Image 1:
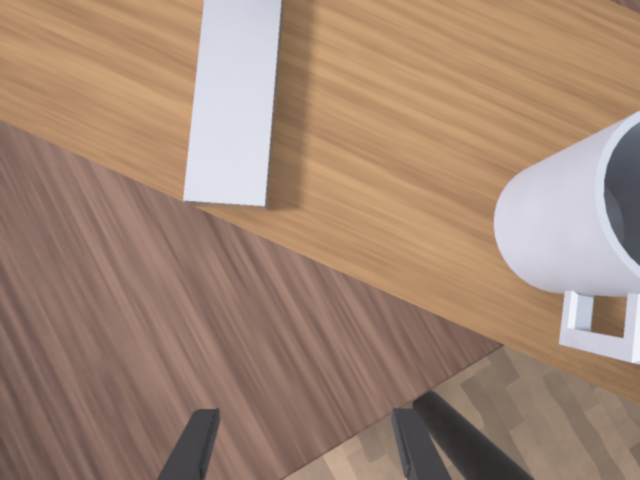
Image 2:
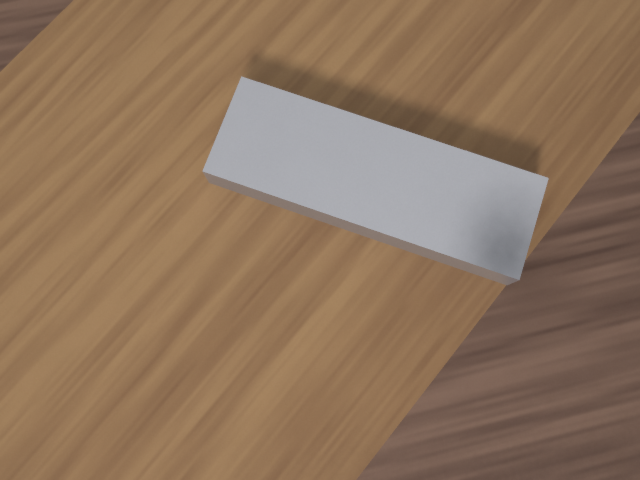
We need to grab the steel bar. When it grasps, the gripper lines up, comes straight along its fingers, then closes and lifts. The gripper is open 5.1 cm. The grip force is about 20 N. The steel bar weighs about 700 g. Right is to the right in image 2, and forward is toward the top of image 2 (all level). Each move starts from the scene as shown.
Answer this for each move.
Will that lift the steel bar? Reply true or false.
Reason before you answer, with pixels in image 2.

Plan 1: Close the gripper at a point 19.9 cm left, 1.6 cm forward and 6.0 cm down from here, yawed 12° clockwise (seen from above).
Open fingertips: (217, 173) and (285, 59)
Their height above the table: 3.9 cm
Way in: clear.
Between the pads: nothing. They close 2.5 cm short of it.
Answer: false

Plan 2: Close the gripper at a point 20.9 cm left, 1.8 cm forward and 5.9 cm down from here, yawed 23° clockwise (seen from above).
Open fingertips: (178, 160) and (269, 59)
Their height above the table: 3.9 cm
Way in: clear.
Between the pads: nothing. They close 2.6 cm short of it.
Answer: false

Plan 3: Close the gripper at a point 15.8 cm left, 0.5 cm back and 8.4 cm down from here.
Open fingertips: (342, 248) and (376, 131)
Their height above the table: 1.4 cm
Way in: a finger hits the steel bar at (383, 132).
Answer: false
